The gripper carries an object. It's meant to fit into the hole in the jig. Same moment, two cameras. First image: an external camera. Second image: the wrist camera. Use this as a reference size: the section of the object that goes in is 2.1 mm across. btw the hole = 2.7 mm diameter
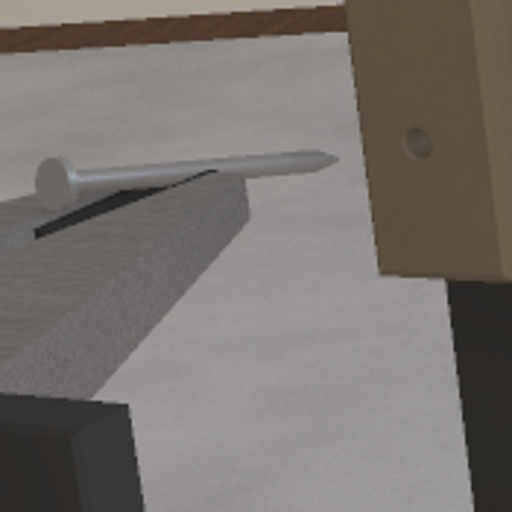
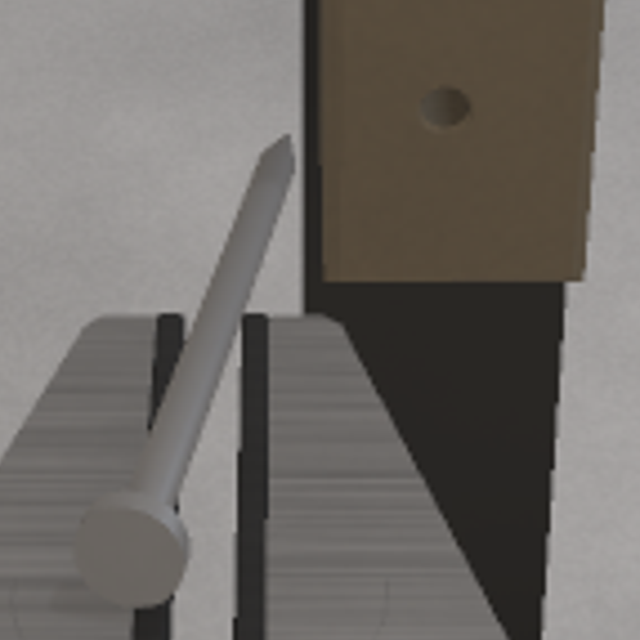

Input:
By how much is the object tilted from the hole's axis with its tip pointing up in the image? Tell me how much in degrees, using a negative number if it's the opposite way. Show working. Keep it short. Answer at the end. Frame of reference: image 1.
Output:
Tip at [338, 159]
30 mm back along its center line: [90, 181]
If it were straight, that would be at [143, 249]
The difference has a component of 84.6 px up in the image
At about 11.73 px/mm, that's 84.6 / 11.73 = 7.2 mm
Its tail end leans asin(7.2 / 30) = 14° that way, so its tip points down in the image
So: -14

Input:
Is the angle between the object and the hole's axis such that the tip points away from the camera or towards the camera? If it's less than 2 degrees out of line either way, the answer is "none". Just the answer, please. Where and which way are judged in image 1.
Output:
Towards

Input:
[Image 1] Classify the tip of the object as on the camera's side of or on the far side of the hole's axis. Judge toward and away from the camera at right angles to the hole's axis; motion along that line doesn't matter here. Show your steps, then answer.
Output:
Image 1: tip at [338, 159], hole at [416, 144]
Image 2: tip at [287, 136], hole at [445, 111]
Let g be the gap along the axis, d the offset away from image 1's camera, and s the offset downward in image 1
s ≈ -1.8 mm
In image 1 it looks 7.1 mm out along the axis: 0.59 g + 0.81 d = 7.1
In image 2 it looks -8.8 mm across the axis (right is positive): -0.97 d + 0.26 s = -8.8
Solving: g = 0.2 mm, d = 8.6 mm
So: Far side
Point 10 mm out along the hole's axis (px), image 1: [355, 172]
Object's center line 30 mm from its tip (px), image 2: [154, 488]
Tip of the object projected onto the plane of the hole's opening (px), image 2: [287, 134]
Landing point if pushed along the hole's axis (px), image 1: [339, 158]
